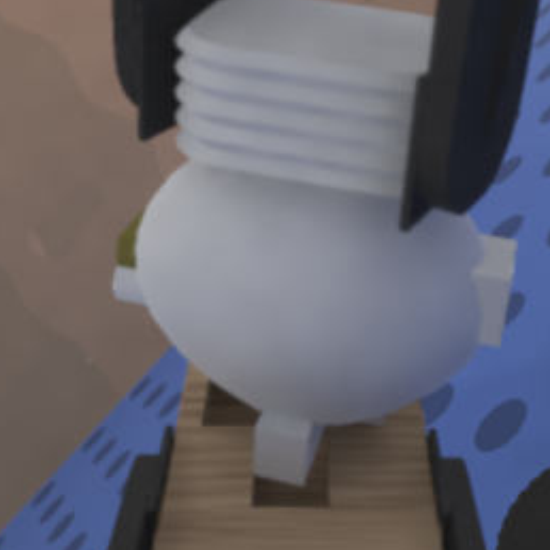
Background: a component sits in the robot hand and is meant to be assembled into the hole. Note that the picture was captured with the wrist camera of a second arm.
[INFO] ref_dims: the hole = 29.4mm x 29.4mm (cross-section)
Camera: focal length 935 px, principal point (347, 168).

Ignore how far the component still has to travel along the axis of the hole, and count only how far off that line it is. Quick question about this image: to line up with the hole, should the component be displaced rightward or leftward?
It should be displaced leftward.

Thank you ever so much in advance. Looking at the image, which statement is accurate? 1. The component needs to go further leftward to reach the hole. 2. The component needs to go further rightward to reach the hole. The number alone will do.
1

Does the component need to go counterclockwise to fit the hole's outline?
Yes

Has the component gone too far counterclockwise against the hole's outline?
No

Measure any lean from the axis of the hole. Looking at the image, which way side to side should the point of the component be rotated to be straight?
Right

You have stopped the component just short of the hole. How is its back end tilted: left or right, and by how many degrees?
Right, 2°
